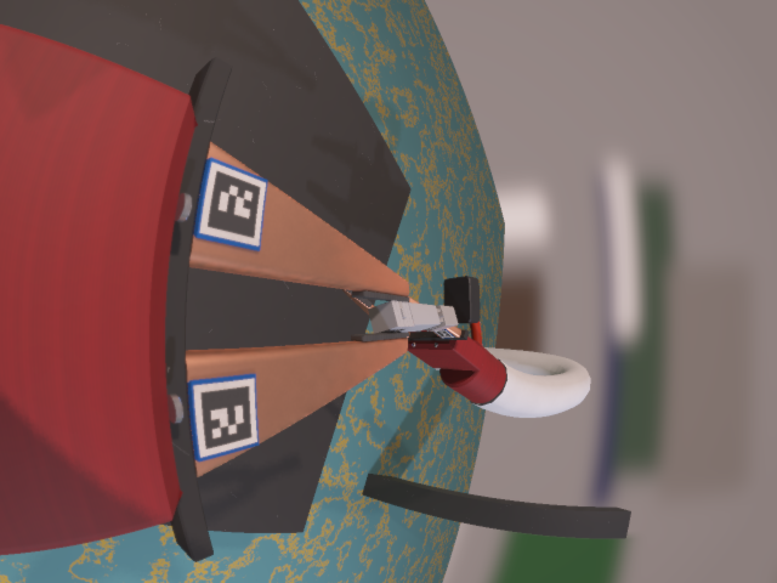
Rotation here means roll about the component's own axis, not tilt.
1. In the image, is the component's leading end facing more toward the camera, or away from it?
away
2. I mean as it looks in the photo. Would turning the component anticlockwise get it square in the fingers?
no
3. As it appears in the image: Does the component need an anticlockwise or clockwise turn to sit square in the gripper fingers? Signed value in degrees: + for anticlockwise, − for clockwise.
-18
